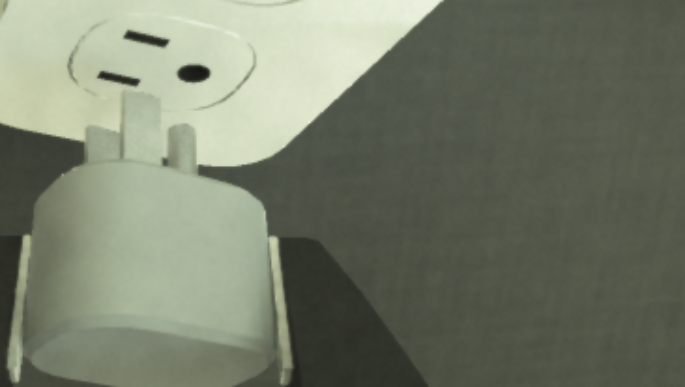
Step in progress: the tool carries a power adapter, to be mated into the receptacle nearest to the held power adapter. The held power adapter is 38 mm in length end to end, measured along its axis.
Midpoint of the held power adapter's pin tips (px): [150, 120]
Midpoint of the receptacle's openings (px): [161, 66]
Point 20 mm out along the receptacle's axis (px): [160, 176]
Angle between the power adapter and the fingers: 11°
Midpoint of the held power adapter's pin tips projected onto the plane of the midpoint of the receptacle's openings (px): [150, 76]
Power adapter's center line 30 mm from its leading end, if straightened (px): [148, 303]

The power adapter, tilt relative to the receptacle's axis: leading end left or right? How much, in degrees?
0°

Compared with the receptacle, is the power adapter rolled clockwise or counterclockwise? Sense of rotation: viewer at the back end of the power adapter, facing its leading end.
Clockwise

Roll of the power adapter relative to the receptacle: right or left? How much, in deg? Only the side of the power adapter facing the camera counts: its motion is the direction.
Right, 7°

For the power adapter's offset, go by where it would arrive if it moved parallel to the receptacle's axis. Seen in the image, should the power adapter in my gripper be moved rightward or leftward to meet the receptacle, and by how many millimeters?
Rightward, 1.7 mm

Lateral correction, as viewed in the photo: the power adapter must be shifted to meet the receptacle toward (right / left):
Right

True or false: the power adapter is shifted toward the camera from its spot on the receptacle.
False

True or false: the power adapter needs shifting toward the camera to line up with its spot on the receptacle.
True
